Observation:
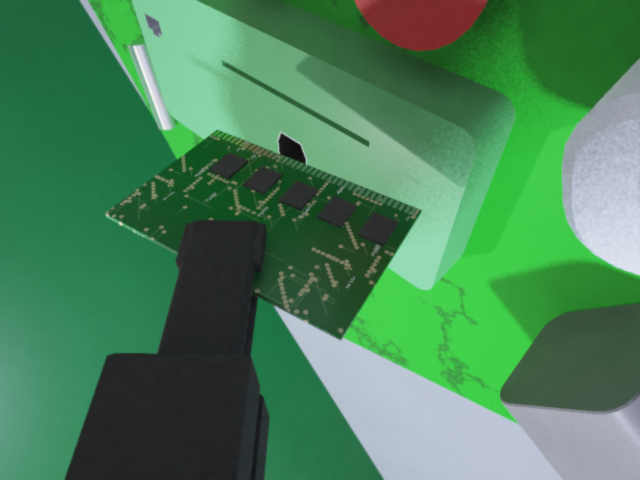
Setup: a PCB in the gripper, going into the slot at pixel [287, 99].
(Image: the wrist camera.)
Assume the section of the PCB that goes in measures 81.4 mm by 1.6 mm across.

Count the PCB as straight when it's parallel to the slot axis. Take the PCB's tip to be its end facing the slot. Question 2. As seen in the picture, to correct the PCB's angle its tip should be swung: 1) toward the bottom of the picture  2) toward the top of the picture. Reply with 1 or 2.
1
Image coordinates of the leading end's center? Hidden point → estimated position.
(311, 167)
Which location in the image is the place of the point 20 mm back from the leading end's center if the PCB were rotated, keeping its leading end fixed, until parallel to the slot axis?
(268, 198)
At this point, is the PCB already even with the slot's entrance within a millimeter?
No
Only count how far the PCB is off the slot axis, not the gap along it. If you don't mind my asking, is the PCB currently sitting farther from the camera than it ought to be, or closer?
closer
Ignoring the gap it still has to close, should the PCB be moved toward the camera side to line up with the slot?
No
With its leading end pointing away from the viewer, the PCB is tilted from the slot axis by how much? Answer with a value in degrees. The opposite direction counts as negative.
12
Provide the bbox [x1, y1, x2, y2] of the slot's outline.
[222, 60, 367, 146]
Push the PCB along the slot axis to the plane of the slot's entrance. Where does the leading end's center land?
(350, 140)
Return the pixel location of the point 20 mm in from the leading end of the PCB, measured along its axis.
(278, 201)
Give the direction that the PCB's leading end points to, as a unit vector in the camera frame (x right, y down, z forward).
[0.51, -0.63, 0.59]
